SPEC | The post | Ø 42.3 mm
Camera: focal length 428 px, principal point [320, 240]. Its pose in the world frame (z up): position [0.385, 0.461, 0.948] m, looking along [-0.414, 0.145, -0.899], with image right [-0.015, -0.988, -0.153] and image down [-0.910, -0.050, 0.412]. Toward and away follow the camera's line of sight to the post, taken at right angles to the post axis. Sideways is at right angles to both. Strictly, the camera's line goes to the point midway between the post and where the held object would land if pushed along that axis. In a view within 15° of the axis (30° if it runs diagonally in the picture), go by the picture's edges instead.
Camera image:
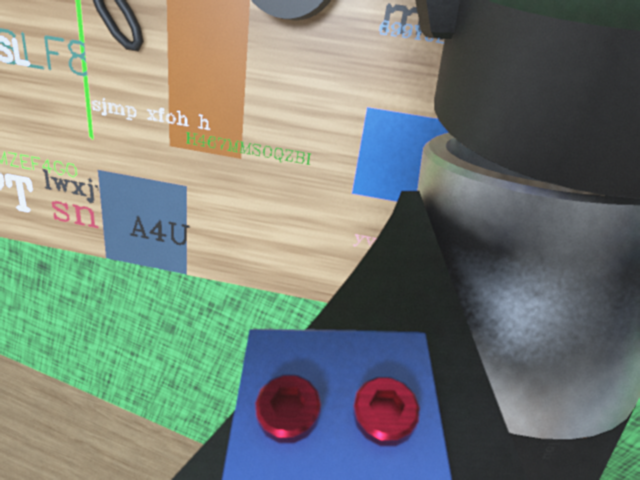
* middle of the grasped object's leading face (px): [578, 116]
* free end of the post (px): [549, 154]
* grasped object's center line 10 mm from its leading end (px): [604, 53]
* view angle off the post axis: 77.5 deg
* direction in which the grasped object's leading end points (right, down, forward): [0.01, 0.75, 0.66]
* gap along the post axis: 6.6 mm
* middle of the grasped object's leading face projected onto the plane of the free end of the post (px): [566, 155]

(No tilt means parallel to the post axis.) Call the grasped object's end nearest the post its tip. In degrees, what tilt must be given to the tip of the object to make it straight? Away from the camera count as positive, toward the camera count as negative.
-14.2°

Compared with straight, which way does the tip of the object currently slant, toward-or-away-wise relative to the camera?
Away from the camera

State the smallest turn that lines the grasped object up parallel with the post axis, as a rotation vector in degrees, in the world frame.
[1, 15, 0]

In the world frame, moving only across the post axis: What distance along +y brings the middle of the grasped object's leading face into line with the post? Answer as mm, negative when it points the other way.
2.8

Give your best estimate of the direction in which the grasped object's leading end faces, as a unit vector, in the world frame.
[-0.96, 0.05, -0.29]

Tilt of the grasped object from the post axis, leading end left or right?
left

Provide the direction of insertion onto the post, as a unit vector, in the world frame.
[-1.00, 0.05, -0.03]

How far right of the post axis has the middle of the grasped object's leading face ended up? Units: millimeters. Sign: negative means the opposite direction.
2.6

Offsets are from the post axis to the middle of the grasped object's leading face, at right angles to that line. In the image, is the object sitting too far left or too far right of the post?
Right
